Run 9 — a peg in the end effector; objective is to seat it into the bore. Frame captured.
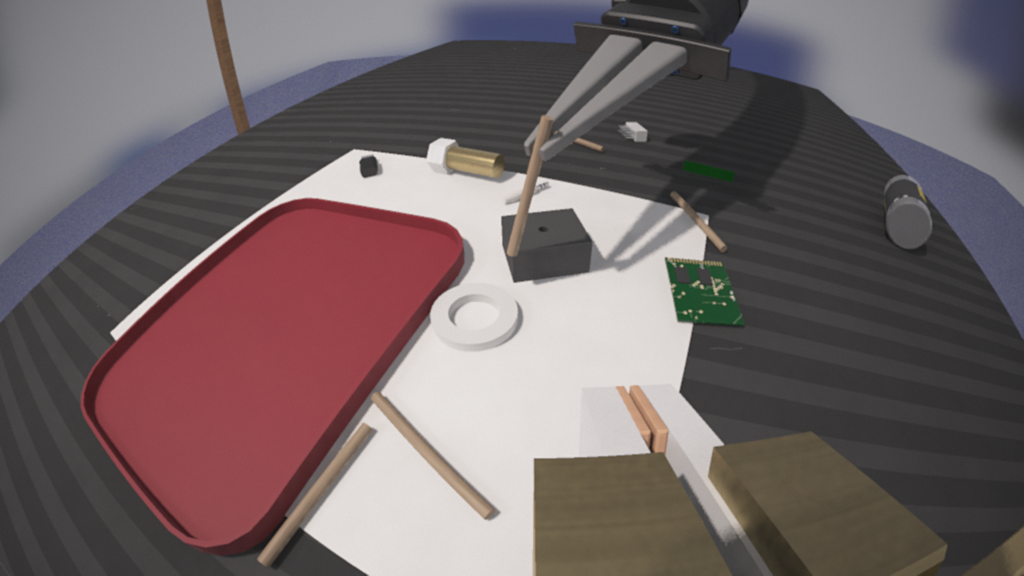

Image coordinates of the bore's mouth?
(543, 228)
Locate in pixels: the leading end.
(511, 253)
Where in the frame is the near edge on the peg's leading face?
(511, 256)
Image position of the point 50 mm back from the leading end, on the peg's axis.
(535, 163)
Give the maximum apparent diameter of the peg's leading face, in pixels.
10 px
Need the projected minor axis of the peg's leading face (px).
6 px
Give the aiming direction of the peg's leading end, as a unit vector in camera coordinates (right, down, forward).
[-0.21, 0.75, 0.62]
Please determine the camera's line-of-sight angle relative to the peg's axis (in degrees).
56 degrees
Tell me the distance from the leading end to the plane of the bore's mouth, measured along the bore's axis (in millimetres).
1.9 mm
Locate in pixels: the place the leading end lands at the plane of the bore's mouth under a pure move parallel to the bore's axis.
(512, 256)
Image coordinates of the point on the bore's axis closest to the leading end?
(543, 225)
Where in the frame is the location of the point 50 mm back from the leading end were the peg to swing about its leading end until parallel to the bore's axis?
(509, 162)
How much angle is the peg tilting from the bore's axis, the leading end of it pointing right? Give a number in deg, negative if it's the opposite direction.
-13
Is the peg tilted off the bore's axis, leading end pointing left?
Yes
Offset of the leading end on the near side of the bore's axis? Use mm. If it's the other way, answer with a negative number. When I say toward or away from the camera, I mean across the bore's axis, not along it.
25.8
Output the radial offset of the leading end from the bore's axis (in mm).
30.8 mm
